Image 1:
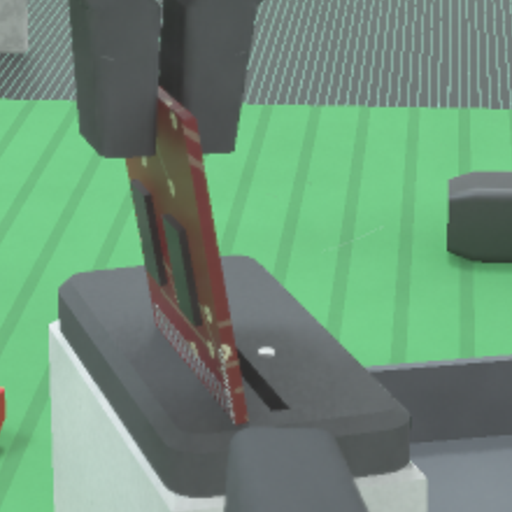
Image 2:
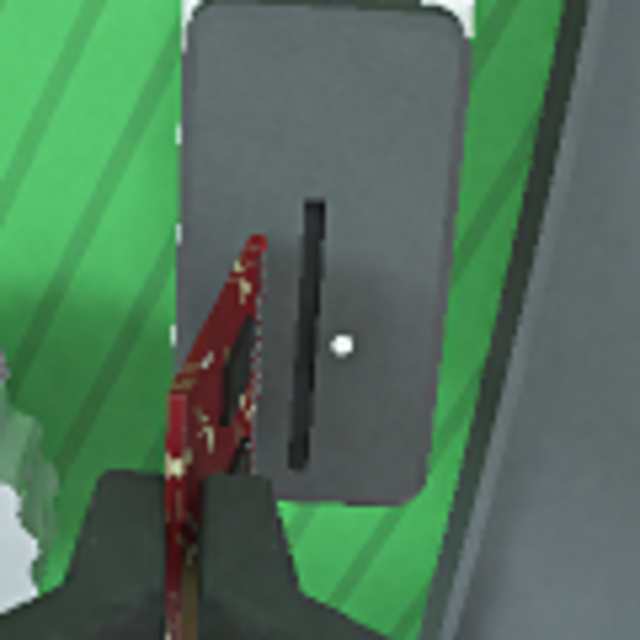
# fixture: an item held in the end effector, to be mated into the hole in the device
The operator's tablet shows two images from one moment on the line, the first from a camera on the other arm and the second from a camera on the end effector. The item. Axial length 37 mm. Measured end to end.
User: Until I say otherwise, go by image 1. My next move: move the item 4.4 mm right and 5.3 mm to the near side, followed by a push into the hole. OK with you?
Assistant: Not yet. That move goes the wrong way. Tilt the item's rear end 9 deg right and 2 deg to the far side, pivoting on its leading end. Shift the item 4.4 mm right and 5.3 mm to the far side. Then slide it straight in.
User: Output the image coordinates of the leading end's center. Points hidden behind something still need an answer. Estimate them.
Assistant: (200, 372)
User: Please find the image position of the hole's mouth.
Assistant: (235, 357)
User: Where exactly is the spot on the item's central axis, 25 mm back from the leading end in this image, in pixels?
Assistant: (165, 180)
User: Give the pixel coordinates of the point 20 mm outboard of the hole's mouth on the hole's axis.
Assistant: (234, 203)
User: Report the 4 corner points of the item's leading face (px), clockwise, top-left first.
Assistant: (156, 326), (168, 323), (249, 422), (235, 426)
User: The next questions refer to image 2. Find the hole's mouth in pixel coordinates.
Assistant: (306, 341)
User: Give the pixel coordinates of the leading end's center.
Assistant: (252, 370)
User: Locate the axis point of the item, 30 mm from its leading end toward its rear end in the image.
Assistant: (190, 513)
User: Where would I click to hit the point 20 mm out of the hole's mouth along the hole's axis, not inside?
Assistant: (306, 432)
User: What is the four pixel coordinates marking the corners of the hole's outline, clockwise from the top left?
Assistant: (304, 200), (326, 201), (307, 471), (287, 470)
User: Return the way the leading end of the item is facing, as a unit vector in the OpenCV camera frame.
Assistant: [0.21, -0.38, 0.90]
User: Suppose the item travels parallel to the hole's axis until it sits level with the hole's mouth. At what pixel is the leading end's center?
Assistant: (252, 369)
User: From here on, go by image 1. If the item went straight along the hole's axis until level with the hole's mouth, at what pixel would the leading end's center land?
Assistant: (200, 374)
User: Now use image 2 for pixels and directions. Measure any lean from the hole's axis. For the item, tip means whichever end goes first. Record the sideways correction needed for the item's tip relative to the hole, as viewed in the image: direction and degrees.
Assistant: Left, 9°
